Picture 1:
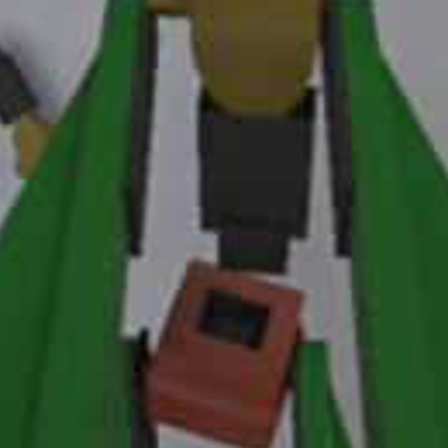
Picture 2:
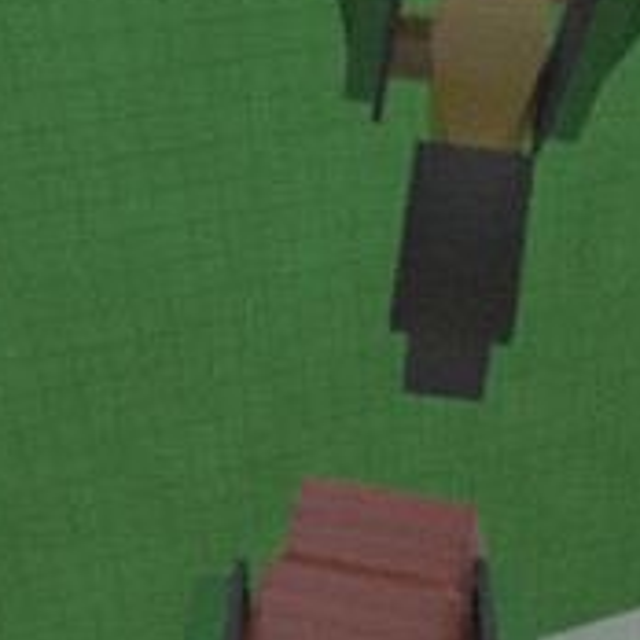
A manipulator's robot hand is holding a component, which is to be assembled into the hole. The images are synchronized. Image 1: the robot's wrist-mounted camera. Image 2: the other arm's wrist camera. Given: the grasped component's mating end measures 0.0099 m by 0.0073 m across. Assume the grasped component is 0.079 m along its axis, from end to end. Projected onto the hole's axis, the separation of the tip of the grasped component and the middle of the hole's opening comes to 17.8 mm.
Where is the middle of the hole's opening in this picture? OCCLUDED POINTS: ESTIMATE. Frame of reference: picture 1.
(233, 319)
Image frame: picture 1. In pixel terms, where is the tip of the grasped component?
(255, 254)
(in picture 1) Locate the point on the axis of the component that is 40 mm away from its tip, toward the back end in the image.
(258, 47)
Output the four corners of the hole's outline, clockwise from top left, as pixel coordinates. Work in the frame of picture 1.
(208, 287), (273, 307), (260, 352), (192, 331)
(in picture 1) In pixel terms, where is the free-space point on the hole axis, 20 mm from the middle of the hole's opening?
(248, 249)
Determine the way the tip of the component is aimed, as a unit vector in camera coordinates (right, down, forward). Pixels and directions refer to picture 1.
[0.00, 0.74, 0.68]
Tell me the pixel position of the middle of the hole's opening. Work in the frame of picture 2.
(398, 517)
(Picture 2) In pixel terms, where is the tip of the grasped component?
(444, 383)
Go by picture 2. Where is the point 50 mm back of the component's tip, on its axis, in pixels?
(488, 45)
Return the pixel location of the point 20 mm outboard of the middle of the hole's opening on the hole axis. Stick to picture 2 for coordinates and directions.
(439, 360)
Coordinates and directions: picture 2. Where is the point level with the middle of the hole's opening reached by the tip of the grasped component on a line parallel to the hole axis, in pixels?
(408, 522)
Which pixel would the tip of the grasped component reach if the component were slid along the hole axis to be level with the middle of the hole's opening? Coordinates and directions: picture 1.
(241, 315)
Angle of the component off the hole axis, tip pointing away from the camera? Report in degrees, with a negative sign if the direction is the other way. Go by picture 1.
-5
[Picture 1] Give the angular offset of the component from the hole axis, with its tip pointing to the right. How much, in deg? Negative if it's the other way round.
7
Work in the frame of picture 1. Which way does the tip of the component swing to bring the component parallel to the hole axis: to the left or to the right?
left
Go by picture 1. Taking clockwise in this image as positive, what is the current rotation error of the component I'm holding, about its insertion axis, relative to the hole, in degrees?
-9°
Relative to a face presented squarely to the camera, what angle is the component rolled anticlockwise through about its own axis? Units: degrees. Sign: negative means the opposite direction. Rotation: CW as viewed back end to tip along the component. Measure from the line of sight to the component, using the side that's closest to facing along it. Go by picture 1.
-5
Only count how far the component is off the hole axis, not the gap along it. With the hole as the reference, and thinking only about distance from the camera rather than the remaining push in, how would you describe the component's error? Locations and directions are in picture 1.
Further from the camera than the target
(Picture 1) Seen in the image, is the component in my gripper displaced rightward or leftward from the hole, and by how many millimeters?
Rightward, 1.1 mm
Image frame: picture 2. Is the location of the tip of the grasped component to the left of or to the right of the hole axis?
right
